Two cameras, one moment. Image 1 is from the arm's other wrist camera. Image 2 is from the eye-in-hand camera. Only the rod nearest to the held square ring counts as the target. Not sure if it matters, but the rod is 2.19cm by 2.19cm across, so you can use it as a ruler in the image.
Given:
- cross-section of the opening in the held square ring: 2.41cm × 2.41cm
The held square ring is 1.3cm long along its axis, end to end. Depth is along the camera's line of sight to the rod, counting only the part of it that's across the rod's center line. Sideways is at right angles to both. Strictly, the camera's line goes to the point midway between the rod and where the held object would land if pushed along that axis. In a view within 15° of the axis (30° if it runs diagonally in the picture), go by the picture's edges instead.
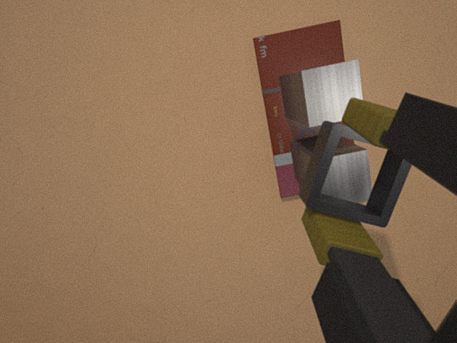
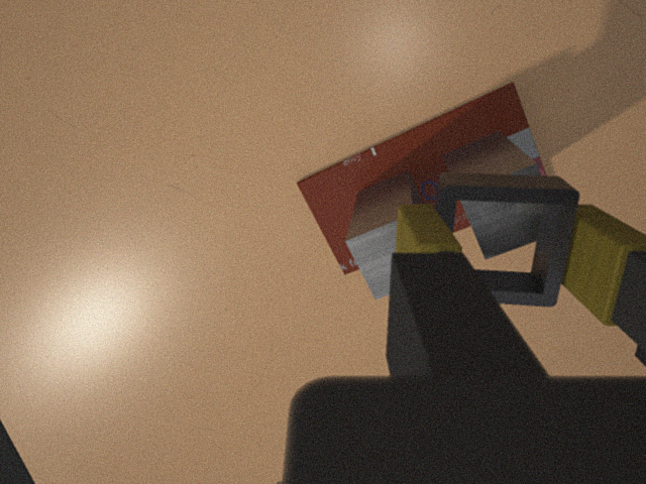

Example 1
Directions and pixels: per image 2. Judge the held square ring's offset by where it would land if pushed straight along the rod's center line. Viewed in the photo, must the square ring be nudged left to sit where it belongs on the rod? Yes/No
No
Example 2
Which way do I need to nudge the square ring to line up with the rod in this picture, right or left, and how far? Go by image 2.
Right, 6.2 mm
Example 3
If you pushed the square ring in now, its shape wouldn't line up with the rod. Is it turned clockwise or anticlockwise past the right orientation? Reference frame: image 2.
It's turned clockwise past it.
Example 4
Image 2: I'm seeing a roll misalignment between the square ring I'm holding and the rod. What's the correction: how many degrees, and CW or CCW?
26.7° CCW
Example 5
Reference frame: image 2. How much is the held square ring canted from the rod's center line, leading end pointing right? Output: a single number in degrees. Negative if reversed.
0.0
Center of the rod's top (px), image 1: [344, 180]
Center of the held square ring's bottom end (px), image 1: [348, 169]
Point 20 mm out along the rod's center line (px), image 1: [364, 195]
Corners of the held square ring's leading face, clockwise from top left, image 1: [323, 119], [400, 141], [371, 216], [297, 197]
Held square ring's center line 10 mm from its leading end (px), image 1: [358, 175]
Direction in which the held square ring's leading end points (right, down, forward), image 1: [-0.02, -0.24, 0.97]
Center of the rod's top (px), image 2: [509, 213]
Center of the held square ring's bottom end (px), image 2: [491, 230]
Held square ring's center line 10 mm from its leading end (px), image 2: [499, 244]
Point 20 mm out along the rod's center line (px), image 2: [527, 240]
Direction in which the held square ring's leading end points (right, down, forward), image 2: [0.14, -0.38, 0.91]
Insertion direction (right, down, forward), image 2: [0.14, -0.38, 0.91]
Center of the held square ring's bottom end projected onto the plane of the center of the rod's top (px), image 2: [487, 222]
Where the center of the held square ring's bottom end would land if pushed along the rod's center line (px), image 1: [342, 165]
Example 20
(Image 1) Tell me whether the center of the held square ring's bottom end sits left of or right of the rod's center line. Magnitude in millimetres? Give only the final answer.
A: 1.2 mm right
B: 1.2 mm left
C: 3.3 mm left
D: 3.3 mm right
B
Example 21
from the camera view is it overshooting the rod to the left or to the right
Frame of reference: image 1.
to the left
